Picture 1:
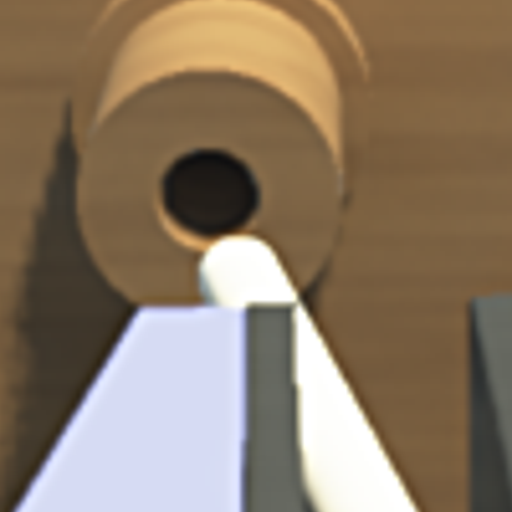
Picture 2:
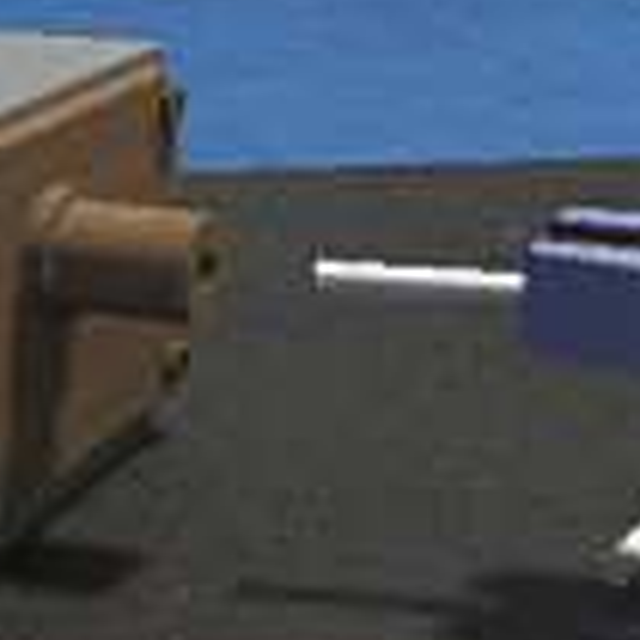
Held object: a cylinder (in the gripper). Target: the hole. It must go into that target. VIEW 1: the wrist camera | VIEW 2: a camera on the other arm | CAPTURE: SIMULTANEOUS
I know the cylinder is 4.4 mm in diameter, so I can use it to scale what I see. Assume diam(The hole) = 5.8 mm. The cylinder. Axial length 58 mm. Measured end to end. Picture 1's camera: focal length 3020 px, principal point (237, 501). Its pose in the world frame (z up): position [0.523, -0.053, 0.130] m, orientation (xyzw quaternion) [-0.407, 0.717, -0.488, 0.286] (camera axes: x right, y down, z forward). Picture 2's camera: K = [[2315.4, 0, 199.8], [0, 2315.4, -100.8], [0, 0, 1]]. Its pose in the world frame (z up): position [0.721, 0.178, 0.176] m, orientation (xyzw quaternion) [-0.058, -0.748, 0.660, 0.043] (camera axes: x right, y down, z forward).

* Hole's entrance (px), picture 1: (209, 199)

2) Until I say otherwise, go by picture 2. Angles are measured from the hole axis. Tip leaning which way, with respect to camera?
Toward the camera.

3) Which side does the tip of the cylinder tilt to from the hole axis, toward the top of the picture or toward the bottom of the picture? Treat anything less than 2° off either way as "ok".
Down

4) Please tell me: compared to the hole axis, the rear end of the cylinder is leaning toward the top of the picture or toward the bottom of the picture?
Up
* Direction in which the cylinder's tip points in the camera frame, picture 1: [-0.15, -0.36, 0.92]
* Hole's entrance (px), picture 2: (207, 270)
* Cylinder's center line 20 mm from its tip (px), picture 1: (299, 399)
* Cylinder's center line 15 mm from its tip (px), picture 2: (424, 285)
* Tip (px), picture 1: (237, 277)
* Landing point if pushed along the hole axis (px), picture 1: (245, 199)
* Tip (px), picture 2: (318, 278)
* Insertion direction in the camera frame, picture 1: [0.03, -0.36, 0.93]
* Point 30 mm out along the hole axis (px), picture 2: (407, 292)
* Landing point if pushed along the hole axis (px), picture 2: (213, 266)

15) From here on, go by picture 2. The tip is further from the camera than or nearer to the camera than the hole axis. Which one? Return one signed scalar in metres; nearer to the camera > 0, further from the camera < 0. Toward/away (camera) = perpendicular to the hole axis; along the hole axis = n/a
-0.0021

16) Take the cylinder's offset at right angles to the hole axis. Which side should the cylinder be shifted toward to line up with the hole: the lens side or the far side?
the lens side

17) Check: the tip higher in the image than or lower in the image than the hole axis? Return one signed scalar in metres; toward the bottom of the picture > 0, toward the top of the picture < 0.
-0.0006

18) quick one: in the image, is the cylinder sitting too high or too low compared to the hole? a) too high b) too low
a
